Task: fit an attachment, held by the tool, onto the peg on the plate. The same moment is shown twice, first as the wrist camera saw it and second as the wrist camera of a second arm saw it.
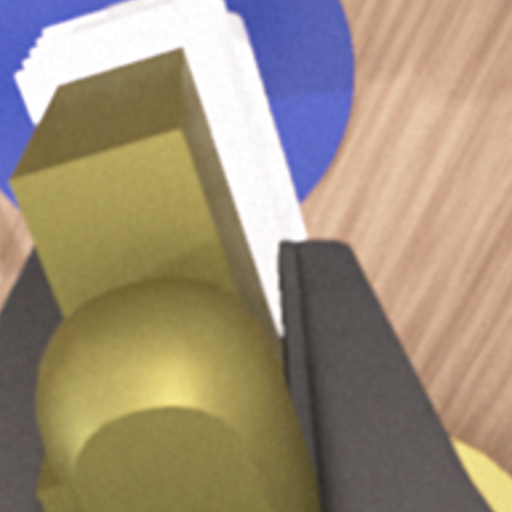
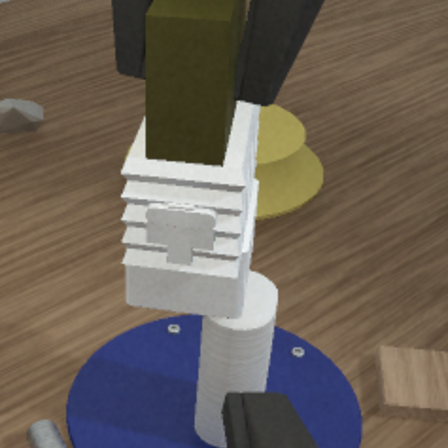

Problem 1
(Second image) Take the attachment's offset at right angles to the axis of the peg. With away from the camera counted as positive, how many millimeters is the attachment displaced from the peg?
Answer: 3 mm
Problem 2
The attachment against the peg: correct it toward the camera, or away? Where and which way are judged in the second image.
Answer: toward the camera
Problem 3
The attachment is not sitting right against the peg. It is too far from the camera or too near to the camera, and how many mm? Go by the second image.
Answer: Too far from the camera, by 3 mm.
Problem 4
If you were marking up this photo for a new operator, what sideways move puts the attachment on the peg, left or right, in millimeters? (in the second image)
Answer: Right, 13 mm
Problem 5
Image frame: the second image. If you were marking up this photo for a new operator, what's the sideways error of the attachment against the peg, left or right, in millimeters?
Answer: Left, 13 mm
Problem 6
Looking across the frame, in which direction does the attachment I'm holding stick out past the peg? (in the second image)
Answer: To the left.
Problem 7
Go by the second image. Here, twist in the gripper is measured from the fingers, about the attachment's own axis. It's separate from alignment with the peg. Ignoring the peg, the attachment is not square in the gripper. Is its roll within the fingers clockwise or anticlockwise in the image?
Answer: Anticlockwise
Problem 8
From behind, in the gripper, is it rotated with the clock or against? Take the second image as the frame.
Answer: against
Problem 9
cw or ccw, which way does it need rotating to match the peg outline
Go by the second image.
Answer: cw
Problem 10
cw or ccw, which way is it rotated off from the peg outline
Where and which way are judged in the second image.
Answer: ccw
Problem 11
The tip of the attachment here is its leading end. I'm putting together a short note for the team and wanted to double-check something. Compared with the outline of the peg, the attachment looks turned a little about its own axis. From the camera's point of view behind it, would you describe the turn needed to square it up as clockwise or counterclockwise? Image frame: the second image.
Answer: Clockwise
